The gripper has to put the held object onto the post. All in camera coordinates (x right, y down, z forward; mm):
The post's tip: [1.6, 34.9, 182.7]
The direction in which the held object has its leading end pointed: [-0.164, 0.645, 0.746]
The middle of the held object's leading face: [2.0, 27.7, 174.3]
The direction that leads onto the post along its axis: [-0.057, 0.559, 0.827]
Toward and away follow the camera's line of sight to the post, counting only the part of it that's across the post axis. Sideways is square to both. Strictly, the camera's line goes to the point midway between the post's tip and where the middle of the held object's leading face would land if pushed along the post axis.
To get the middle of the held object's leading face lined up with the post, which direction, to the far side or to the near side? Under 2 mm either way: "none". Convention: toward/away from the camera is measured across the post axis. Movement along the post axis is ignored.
none

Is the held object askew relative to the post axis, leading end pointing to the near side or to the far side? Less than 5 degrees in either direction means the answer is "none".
near side

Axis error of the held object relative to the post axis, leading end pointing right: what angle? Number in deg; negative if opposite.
-5
